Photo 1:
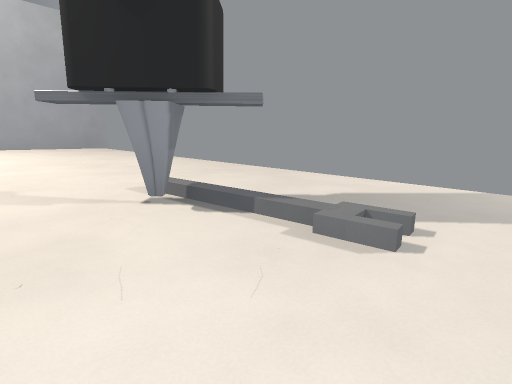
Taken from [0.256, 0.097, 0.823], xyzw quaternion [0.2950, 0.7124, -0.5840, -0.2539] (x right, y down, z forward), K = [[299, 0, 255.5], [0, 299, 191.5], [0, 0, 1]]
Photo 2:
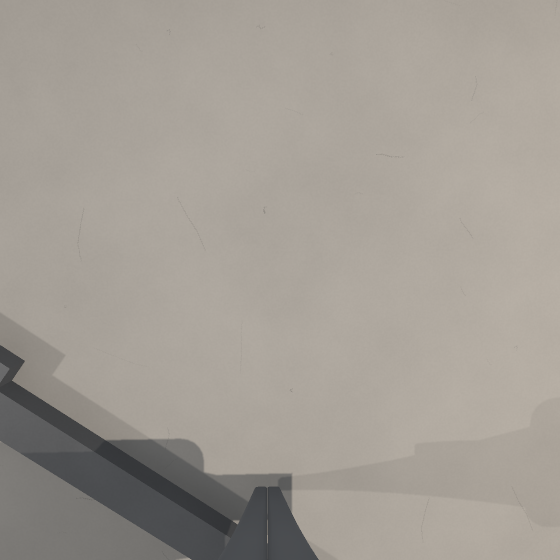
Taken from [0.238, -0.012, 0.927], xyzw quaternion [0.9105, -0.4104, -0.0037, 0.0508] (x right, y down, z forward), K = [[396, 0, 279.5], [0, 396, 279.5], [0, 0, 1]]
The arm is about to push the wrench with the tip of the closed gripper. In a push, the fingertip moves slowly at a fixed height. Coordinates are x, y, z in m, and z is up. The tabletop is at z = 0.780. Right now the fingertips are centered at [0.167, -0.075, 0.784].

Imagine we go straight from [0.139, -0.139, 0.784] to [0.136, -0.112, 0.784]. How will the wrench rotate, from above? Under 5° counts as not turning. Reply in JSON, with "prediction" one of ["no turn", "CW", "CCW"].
{"prediction": "no turn"}
